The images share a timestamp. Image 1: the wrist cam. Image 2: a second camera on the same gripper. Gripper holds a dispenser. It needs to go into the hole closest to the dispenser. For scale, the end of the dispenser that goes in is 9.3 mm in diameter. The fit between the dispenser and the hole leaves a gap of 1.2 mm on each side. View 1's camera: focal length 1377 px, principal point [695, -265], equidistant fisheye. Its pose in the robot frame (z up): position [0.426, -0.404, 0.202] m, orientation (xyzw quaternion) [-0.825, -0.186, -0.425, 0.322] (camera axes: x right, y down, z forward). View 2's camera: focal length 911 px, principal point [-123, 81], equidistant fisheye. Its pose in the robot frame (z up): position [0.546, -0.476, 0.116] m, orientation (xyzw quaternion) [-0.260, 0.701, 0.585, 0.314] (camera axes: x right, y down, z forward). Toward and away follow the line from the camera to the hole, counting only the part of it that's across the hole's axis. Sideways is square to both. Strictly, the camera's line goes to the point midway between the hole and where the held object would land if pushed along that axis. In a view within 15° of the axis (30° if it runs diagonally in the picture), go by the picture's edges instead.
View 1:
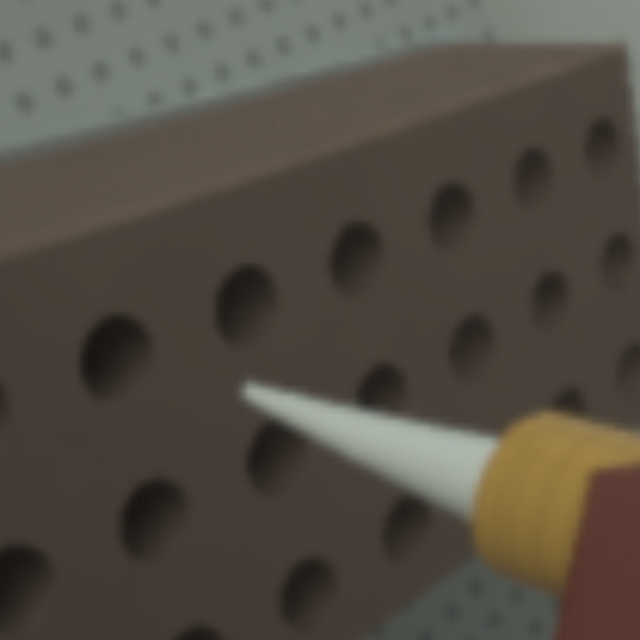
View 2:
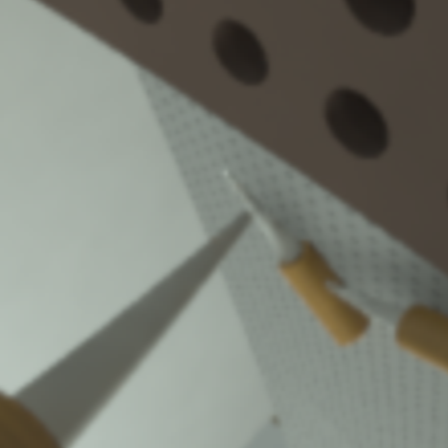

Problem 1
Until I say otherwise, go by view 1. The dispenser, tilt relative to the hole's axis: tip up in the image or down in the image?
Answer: up

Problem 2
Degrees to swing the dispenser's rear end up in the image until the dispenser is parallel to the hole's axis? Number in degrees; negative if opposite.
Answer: 5

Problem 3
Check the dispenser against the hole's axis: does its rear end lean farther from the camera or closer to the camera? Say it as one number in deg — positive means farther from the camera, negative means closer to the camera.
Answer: -5
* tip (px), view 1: [250, 392]
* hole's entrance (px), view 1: [117, 360]
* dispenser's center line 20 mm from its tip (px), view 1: [370, 440]
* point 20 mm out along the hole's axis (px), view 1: [227, 390]
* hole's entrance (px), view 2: [355, 123]
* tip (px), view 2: [248, 216]
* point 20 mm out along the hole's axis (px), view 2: [267, 202]
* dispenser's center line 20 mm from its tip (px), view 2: [151, 316]
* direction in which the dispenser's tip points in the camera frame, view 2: [0.76, -0.51, 0.40]
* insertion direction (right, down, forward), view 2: [0.83, -0.48, 0.29]
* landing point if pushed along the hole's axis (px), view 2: [353, 123]
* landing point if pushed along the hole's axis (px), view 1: [120, 357]

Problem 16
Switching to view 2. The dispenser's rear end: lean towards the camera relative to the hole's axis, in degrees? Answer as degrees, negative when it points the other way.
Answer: 5
